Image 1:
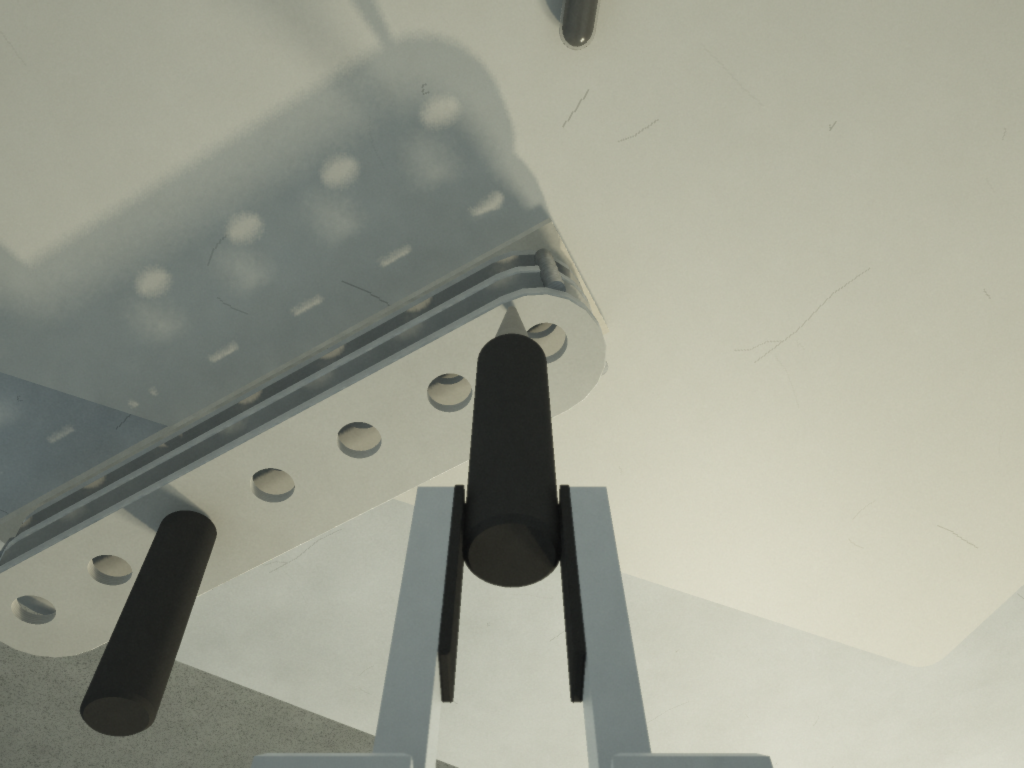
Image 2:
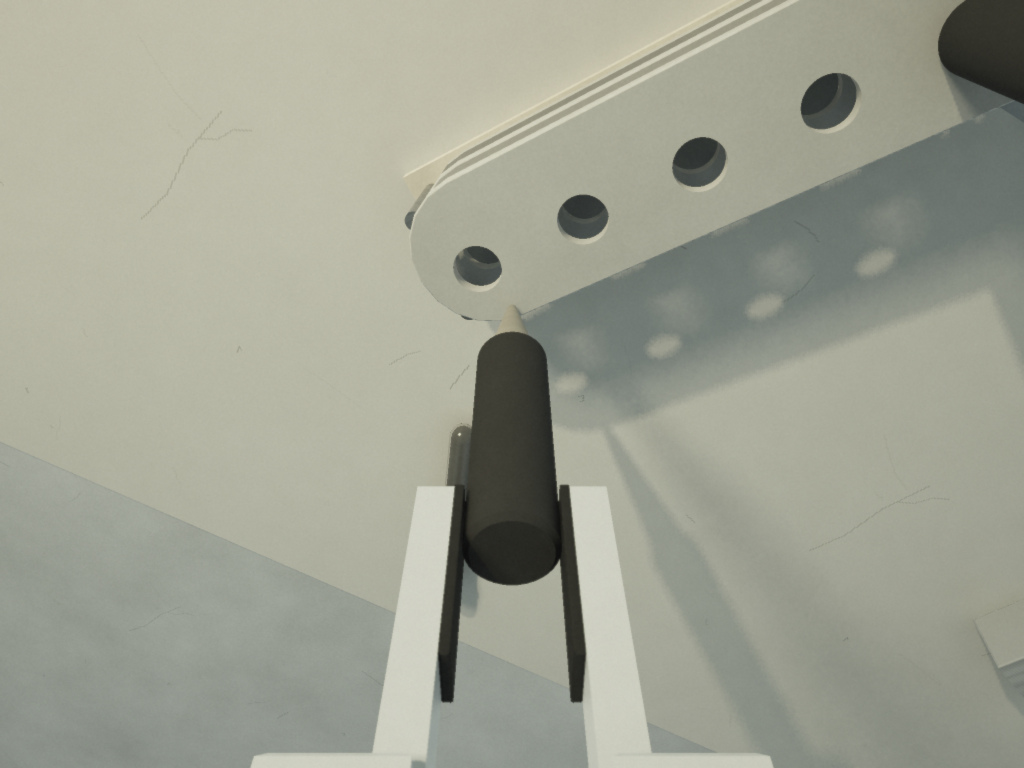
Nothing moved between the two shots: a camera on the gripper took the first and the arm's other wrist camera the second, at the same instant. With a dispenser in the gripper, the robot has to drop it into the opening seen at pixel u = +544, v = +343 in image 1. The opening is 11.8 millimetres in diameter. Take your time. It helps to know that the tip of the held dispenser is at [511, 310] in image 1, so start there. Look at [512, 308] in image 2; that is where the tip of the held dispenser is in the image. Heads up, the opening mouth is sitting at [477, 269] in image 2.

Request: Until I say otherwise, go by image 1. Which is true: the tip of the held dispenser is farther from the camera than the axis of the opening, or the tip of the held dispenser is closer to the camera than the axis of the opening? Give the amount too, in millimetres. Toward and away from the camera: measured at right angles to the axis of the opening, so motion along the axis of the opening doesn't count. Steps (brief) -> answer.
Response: Image 1: tip at [511, 310], opening at [544, 343]
Image 2: tip at [512, 308], opening at [477, 269]
Let g be the gap along the axis, d the offset away from image 1's camera, and s the offset to the right in image 1
s ≈ -5.6 mm
In image 1 it looks -10.2 mm out along the axis: 0.48 g + 0.88 d + 0.03 s = -10.2
In image 2 it looks 5.9 mm out along the axis: 0.41 g - 0.75 d + 0.52 s = 5.9
Solving: g = 0.3 mm, d = -11.6 mm
Final answer: 11.6 mm closer
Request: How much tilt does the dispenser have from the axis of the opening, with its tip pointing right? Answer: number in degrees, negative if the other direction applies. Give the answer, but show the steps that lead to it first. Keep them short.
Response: Tip at [511, 310]
50 mm back along its center line: [511, 425]
If it were straight, that would be at [539, 423]
The difference has a component of 27.4 px left
At about 5.32 px/mm, that's 27.4 / 5.32 = 5.2 mm
Its back end leans asin(5.2 / 50) = 6° that way, so its tip points right
Final answer: 6
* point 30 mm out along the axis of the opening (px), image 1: [564, 407]
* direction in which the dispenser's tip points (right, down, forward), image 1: [0.00, -0.52, 0.86]
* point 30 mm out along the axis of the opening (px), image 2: [456, 326]
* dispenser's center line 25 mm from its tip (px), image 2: [512, 358]
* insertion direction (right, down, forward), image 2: [0.11, -0.52, 0.85]
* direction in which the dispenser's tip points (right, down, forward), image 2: [0.00, -0.52, 0.86]
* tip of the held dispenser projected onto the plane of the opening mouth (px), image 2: [512, 308]
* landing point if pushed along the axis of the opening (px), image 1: [511, 309]
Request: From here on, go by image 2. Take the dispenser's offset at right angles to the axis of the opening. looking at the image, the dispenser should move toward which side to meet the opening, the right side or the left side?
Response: the left side
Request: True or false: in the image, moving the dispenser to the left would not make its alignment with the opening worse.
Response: True
